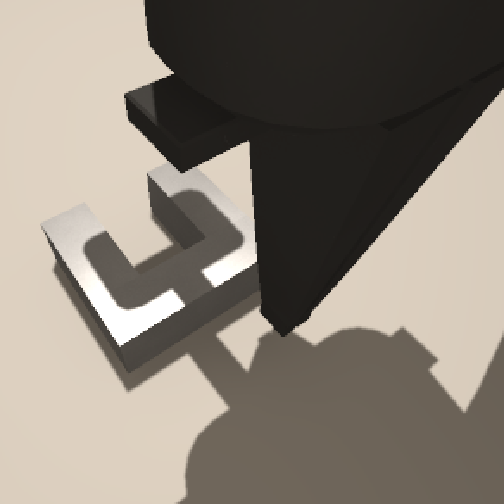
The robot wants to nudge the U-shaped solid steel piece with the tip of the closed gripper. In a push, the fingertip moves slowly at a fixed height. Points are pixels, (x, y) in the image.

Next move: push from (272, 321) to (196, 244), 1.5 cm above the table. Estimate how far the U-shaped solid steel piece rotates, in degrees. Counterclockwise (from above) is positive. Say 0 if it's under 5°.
21
